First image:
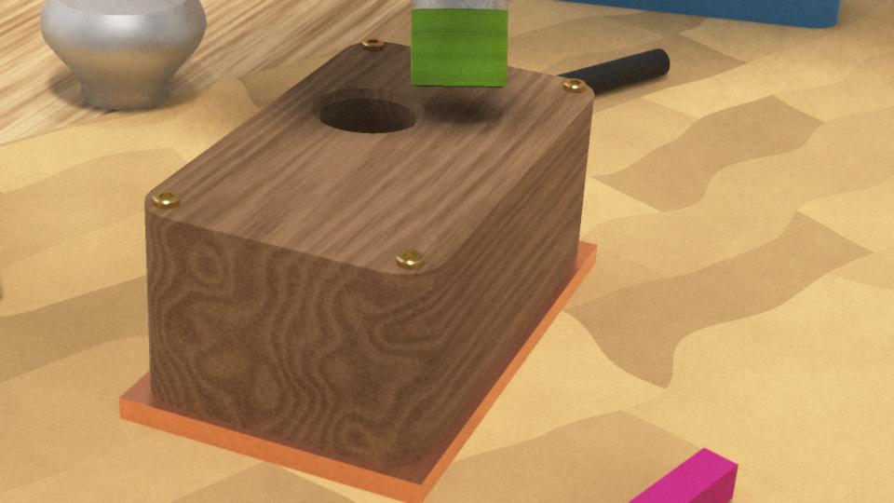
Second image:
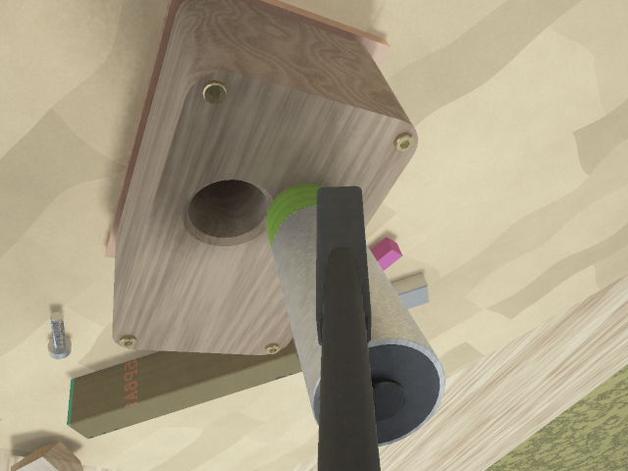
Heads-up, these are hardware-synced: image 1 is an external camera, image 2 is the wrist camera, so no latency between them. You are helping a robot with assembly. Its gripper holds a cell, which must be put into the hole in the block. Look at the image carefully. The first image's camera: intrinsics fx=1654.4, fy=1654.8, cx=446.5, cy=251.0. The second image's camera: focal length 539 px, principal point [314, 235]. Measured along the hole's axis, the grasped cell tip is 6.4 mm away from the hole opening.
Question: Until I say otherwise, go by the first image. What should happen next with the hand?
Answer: Tilt the cell's tail end 2° right and 22° toward the camera, pivoting on its tip. Shift the cell 19.4 mm left and 0.6 mm toward the camera. Then guide it straight in.
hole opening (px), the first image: [368, 110]
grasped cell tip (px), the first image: [458, 86]
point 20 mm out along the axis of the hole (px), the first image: [371, 23]
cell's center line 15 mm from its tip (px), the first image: [459, 16]
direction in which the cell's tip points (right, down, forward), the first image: [-0.01, 0.99, 0.11]
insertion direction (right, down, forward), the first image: [-0.06, 0.88, 0.47]
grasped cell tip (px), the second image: [304, 220]
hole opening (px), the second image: [229, 214]
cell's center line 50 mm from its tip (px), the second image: [349, 323]
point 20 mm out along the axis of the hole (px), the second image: [238, 270]
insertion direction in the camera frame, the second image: [-0.22, -0.71, 0.67]
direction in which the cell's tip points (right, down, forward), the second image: [-0.18, -0.41, 0.90]
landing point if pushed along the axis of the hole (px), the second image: [300, 204]
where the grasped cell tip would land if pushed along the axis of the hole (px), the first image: [457, 113]
